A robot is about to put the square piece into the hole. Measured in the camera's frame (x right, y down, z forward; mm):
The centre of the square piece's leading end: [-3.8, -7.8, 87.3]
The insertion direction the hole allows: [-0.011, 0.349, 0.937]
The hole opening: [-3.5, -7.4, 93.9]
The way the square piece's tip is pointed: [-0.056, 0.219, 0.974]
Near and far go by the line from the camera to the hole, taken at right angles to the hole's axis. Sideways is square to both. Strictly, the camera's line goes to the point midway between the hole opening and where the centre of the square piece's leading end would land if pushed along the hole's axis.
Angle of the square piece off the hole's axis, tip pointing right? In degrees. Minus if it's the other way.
-2
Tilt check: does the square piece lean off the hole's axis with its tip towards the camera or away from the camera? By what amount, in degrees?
8 deg away
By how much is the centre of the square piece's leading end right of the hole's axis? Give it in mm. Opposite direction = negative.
-0.5
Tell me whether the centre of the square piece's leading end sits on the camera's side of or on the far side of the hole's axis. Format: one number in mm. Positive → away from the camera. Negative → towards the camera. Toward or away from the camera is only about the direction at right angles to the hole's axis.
-1.8
